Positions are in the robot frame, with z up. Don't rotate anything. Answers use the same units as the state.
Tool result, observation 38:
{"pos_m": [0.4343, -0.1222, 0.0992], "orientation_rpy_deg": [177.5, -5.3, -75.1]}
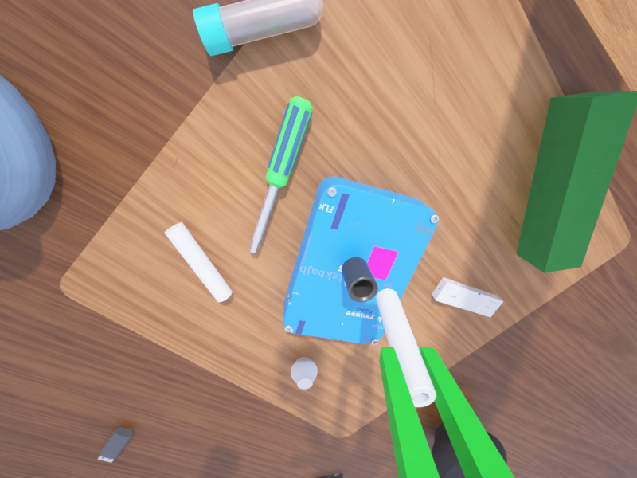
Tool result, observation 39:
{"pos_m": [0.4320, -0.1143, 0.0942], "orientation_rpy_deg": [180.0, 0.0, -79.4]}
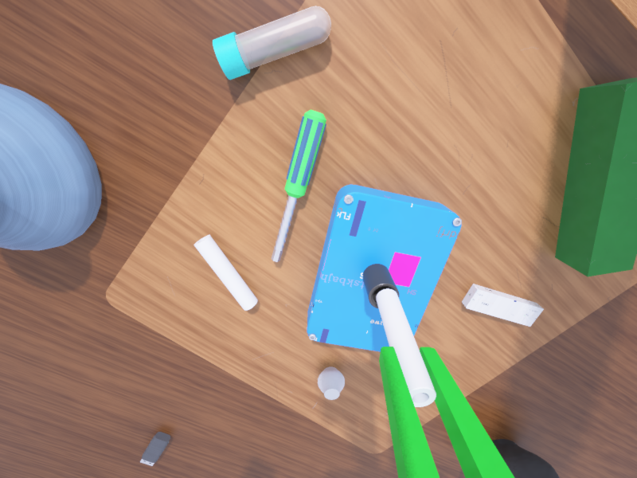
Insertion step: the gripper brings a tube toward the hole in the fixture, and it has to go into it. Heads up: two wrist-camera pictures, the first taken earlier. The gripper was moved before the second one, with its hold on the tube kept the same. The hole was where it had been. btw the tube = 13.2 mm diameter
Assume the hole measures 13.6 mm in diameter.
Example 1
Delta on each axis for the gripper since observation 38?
[-0.0023, 0.0079, -0.0050]
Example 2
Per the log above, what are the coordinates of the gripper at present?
[0.4320, -0.1143, 0.0942]
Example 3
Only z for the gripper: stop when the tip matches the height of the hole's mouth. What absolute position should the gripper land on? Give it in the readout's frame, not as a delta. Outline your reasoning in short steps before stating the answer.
Now at [0.4320, -0.1143, 0.0942]
Move by [0.0000, 0.0000, -0.0030]
x: 0.4320 + 0.0000 = 0.4320
y: -0.1143 + 0.0000 = -0.1143
z: 0.0942 - 0.0030 = 0.0912
So: [0.4320, -0.1143, 0.0912]
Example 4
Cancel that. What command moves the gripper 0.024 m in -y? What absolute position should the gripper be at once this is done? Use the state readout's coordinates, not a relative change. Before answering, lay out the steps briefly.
Now at [0.4320, -0.1143, 0.0942]
Move by [0.0000, -0.0240, 0.0000]
x: 0.4320 + 0.0000 = 0.4320
y: -0.1143 - 0.0240 = -0.1383
z: 0.0942 + 0.0000 = 0.0942
So: [0.4320, -0.1383, 0.0942]
